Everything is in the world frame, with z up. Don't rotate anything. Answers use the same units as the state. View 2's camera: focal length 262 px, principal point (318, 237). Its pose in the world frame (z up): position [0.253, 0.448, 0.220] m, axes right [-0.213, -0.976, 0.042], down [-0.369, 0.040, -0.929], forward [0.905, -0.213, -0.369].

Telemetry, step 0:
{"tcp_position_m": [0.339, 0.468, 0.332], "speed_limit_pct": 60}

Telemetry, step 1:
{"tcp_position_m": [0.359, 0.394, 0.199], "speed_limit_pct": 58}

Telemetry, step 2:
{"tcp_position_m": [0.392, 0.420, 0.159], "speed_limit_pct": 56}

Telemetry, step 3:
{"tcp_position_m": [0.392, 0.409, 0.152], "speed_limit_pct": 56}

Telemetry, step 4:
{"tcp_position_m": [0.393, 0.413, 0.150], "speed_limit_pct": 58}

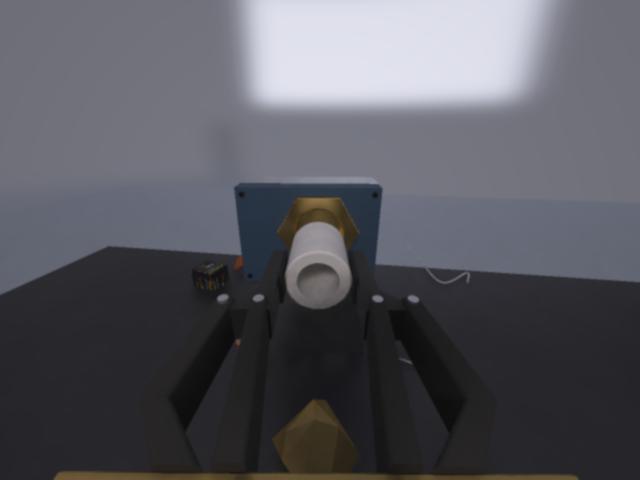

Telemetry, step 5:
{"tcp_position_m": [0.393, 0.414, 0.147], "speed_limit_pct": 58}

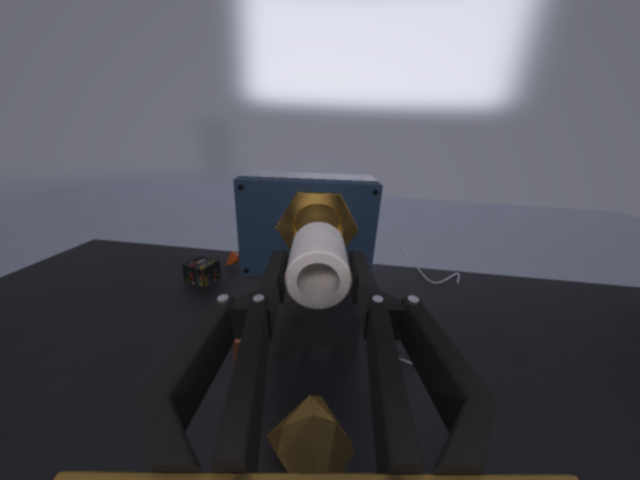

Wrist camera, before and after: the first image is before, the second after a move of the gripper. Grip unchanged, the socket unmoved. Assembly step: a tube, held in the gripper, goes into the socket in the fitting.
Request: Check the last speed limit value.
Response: 58%

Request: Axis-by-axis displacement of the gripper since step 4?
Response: [0.000, 0.001, -0.003]

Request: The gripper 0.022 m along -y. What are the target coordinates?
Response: [0.393, 0.392, 0.147]
